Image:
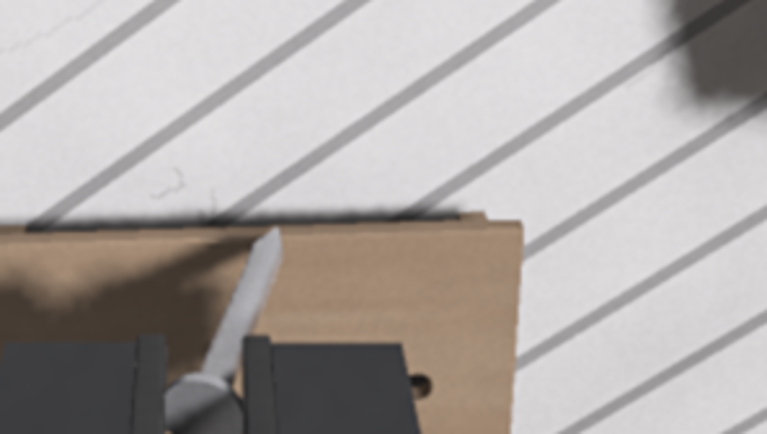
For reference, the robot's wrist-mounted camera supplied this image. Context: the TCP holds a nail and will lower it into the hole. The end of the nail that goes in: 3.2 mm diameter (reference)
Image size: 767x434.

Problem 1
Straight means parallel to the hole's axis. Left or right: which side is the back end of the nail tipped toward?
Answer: Left

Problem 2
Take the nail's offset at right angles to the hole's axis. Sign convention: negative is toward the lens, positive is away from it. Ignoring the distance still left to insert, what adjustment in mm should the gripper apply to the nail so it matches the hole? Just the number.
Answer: 22.2

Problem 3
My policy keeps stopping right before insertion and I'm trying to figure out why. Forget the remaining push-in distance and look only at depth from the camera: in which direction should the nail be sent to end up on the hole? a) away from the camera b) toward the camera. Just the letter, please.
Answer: a
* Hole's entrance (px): (416, 386)
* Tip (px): (276, 230)
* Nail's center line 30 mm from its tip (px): (206, 403)
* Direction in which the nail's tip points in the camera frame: [0.23, -0.37, 0.90]
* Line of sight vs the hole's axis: 37°
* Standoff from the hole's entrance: 0.2 mm
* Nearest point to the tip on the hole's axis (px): (417, 388)
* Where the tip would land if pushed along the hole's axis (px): (276, 229)
